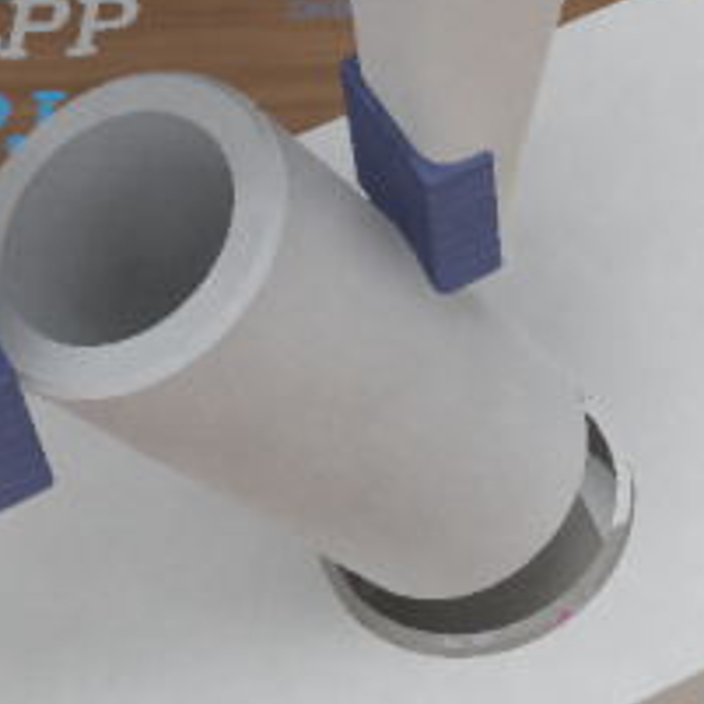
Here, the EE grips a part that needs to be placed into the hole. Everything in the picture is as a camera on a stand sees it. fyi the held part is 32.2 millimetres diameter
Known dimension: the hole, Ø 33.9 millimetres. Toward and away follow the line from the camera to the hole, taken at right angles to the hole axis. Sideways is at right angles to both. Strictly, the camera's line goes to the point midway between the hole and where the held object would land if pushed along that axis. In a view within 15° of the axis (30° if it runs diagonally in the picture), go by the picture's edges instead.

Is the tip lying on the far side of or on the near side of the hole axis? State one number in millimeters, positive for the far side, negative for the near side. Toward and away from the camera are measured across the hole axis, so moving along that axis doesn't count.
1
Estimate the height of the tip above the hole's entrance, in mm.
9 mm
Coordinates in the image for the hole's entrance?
[473, 500]
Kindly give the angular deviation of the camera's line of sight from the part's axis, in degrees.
33°
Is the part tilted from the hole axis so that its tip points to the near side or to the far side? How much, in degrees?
far side, 1°
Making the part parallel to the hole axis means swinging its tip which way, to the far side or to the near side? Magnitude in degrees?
near side, 1°
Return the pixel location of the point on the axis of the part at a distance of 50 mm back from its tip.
[223, 300]
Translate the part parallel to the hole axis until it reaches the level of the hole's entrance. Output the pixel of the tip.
[471, 497]
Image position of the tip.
[455, 461]
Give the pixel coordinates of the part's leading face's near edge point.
[508, 576]
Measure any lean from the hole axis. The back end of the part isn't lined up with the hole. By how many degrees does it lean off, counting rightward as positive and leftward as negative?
-16°
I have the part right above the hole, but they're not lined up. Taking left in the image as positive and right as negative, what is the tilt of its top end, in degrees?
16°
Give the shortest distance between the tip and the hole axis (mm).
1 mm
